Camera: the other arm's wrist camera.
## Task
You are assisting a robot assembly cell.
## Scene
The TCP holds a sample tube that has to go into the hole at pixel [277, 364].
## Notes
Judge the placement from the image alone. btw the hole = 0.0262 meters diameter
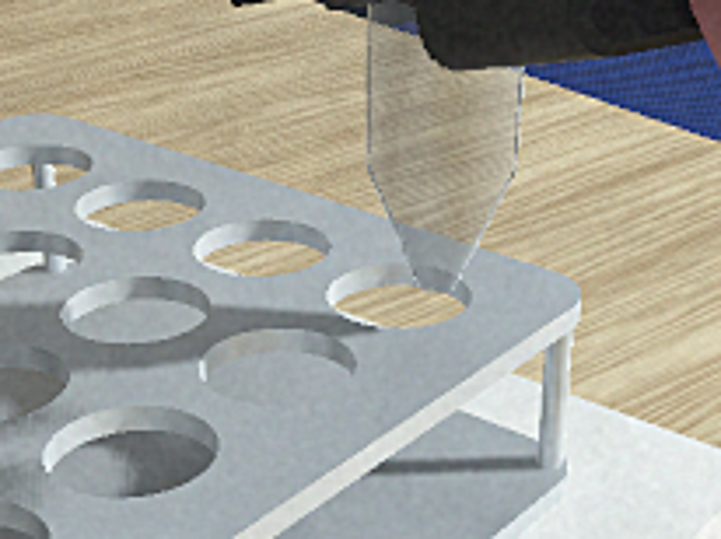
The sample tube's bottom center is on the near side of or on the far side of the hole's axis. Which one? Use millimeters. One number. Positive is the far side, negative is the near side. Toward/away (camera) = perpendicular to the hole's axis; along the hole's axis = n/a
14.8
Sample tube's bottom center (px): (436, 286)
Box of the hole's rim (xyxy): [199, 328, 356, 405]
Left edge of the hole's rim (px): (198, 365)
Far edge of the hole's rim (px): (280, 328)
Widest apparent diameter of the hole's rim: 157 px
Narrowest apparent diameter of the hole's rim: 76 px
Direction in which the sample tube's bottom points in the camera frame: [-0.03, 0.83, 0.56]
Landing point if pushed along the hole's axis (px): (435, 322)
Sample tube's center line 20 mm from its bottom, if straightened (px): (438, 177)
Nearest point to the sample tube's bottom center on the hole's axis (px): (276, 327)
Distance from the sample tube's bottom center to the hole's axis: 30.9 mm
